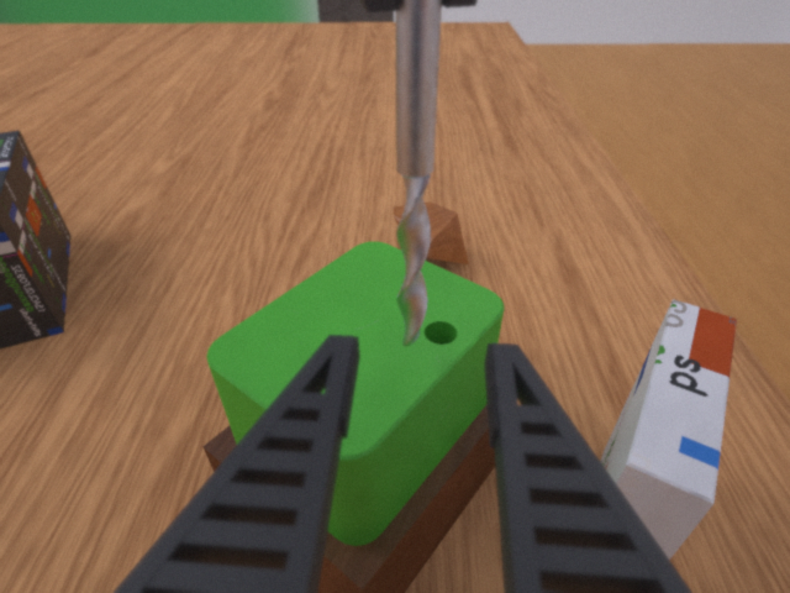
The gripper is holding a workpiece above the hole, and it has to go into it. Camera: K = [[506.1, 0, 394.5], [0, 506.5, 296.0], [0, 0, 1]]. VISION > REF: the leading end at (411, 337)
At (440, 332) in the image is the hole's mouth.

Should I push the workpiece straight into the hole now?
No. Move the workpiece 8.7 mm to the right and 12.3 mm further from the camera. Then guide it straight in.
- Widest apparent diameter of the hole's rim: 33 px
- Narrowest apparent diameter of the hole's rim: 23 px
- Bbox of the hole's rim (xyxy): [424, 321, 457, 344]
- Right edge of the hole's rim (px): (457, 333)
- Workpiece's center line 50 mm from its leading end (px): (414, 174)
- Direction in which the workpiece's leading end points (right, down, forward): [0.00, 0.77, 0.64]
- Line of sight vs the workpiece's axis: 45°
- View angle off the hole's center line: 46°
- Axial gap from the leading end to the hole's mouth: 9.3 mm
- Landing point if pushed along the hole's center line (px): (410, 359)
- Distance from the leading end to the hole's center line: 15.0 mm
